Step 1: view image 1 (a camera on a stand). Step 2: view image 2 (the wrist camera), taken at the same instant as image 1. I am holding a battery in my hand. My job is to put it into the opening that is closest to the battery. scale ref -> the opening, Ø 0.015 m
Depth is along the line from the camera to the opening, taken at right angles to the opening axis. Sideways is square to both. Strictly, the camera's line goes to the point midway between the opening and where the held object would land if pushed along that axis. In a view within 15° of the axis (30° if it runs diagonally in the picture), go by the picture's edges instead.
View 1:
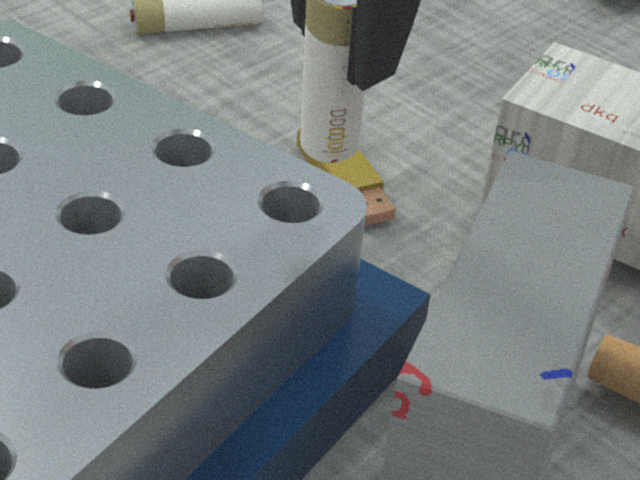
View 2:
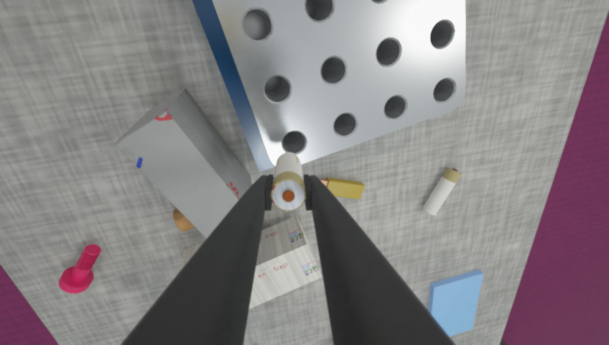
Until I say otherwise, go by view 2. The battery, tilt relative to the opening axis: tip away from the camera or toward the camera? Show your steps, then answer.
Tip at [288, 164]
50 mm back along its center line: [288, 195]
If it were straight, that would be at [309, 212]
The difference has a component of 22.8 px toward the camera
At about 2.02 px/mm, that's 22.8 / 2.02 = 11.3 mm
Its back end leans asin(11.3 / 50) = 13° that way, so its tip points away from the camera
Answer: Away
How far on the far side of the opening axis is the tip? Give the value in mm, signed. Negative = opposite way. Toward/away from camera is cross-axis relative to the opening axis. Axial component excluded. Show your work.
View 2: tip at [288, 164], opening at [294, 143]
View 1: tip at [329, 140], opening at [291, 201]
Let g be the gap along the axis, d the offset away from view 2's camera, and s the offset to the right in view 2
s ≈ -8.8 mm
In view 2 it looks 8.8 mm out along the axis: 0.39 g + 0.92 d + 0.06 s = 8.8
In view 1 it looks 15.2 mm out along the axis: 0.78 g + 0.56 d + 0.27 s = 15.2
Solving: g = 21.9 mm, d = 0.8 mm
Answer: 0.8
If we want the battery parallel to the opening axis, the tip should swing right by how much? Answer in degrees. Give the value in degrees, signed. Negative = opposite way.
-5
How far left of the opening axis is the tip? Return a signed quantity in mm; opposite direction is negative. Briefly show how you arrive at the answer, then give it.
Tip at [288, 164], opening at [294, 143]
Gap along the axis ≈ 22.0 mm
Pushed straight in, it lands at [282, 150]
Its miss has a component of 13.7 px left
Scale that way ≈ 1.56 px/mm
Offset = 13.7 / 1.56 = 8.8 mm
Answer: 8.8
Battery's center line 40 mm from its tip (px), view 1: [339, 18]
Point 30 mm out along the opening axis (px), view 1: [298, 103]
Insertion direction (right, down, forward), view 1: [-0.07, 0.76, 0.65]
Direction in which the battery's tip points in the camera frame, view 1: [-0.04, 0.58, 0.81]
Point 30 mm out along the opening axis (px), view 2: [304, 161]
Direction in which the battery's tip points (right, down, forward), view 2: [-0.03, -0.26, 0.97]
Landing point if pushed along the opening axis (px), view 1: [323, 211]
